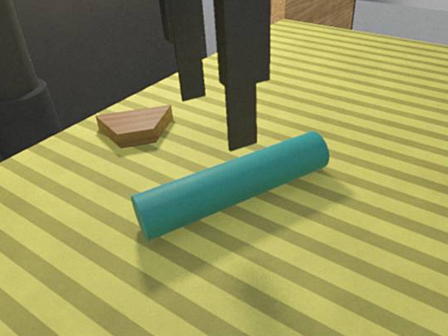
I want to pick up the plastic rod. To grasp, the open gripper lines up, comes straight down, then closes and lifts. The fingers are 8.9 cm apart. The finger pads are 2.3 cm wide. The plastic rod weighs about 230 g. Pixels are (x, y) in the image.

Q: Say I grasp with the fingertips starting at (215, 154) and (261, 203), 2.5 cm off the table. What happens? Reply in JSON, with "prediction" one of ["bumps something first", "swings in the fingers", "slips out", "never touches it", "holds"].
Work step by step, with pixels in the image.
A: Way in: clear.
The fingers overlap it by 1.7 cm from their tips.
Width at the pads: 4.0 cm
Once gripped, the pads press on it about 15° from head-on.
Weight: about 230 g
Center of mass: (238, 180), 0.0 cm horizontally from the middle of where it's gripped
The pads can hold that.
Answer: {"prediction": "holds"}
